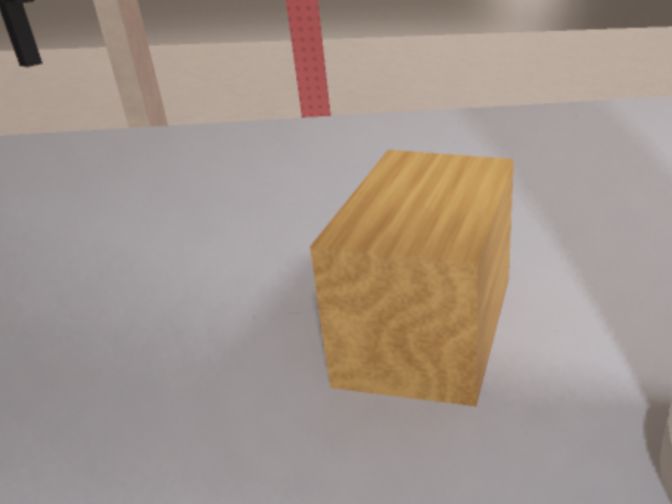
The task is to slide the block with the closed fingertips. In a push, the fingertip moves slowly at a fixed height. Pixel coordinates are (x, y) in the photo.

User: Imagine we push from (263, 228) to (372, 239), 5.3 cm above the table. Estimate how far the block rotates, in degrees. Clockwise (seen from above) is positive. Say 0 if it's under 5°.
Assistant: -15
